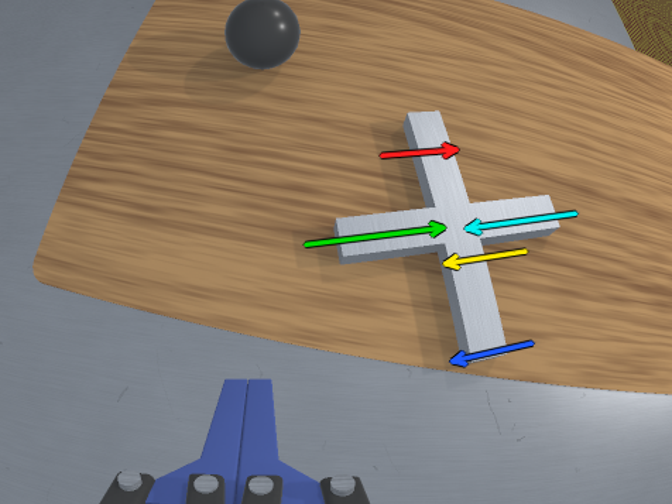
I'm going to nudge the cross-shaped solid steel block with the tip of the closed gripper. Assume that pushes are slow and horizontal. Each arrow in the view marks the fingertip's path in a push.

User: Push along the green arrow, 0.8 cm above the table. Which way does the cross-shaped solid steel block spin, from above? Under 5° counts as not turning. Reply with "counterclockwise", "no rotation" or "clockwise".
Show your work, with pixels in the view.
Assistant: The push goes from (306, 244) to (443, 227).
In the view, it goes mostly right.
The center of mass is at (453, 227).
The push's line passes through the center of mass.
Pushing right, through the center of mass, slides it with almost no turn.
Answer: no rotation
